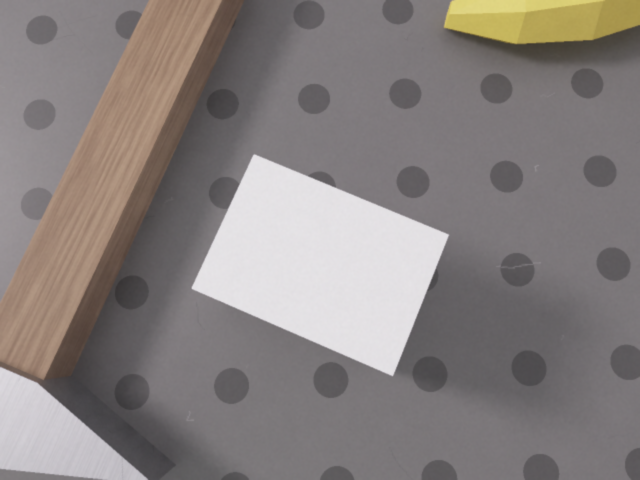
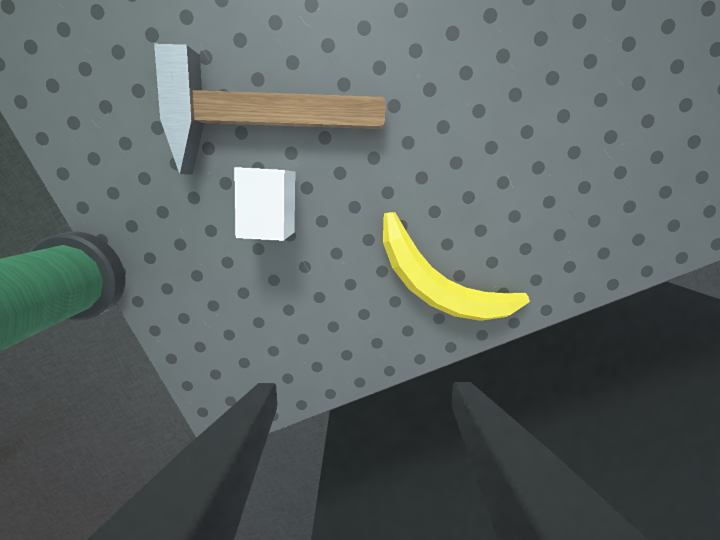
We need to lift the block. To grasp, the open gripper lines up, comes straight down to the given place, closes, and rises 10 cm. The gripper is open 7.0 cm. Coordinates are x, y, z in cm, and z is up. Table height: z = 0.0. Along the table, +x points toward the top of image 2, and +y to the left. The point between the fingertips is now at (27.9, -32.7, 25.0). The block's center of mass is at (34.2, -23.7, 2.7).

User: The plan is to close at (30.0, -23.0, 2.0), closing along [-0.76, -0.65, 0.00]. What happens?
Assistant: It slips out as the fingers close.
